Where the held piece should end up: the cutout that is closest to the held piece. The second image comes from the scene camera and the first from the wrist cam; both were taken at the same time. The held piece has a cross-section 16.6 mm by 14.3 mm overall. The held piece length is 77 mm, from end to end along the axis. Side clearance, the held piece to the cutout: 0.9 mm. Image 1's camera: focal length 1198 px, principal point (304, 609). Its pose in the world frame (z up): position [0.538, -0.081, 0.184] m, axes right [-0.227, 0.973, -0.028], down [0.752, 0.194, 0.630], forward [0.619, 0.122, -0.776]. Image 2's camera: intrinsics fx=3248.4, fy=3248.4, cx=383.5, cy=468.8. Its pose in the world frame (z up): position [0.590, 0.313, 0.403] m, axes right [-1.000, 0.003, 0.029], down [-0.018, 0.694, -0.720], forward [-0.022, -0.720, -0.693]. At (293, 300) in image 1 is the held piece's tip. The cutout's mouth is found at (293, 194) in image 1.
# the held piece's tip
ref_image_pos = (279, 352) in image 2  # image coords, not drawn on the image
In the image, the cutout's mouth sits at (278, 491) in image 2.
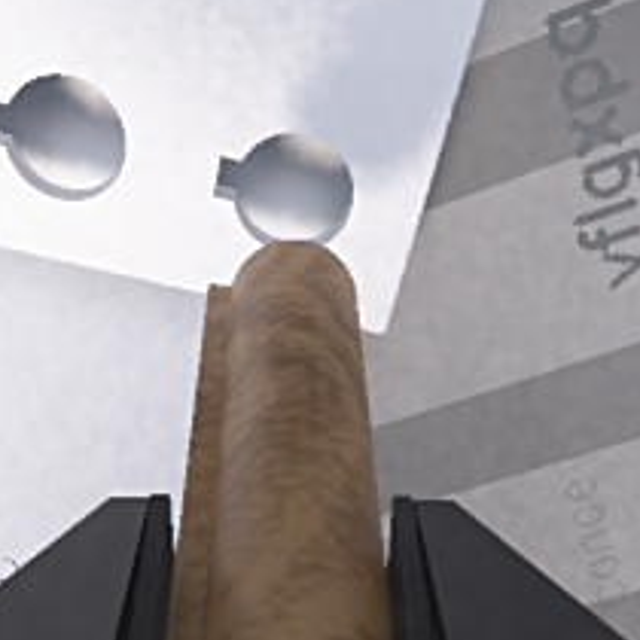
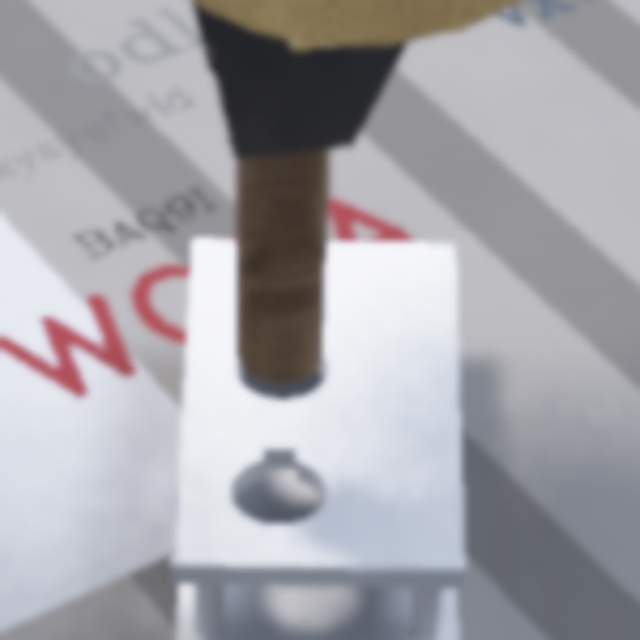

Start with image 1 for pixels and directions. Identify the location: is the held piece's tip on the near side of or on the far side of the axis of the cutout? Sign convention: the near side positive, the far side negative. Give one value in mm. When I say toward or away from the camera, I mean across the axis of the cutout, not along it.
-0.1

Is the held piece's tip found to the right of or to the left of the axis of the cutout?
Right

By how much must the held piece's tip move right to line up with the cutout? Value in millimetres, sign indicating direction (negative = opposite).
-1.2

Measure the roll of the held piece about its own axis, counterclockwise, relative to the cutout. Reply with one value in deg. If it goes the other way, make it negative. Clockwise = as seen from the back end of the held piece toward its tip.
12

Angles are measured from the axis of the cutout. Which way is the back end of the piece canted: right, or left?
It's canted right.

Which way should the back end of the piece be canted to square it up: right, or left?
It should be canted left.
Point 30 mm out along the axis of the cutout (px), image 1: (283, 290)
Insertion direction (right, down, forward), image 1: [0.03, -0.63, 0.78]
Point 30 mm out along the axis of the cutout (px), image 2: (279, 356)
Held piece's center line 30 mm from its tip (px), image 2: (282, 211)
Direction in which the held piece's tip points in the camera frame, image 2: [-0.04, 0.69, 0.72]
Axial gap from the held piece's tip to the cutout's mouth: 32.0 mm
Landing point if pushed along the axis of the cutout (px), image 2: (278, 496)
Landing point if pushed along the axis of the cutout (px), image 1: (301, 196)
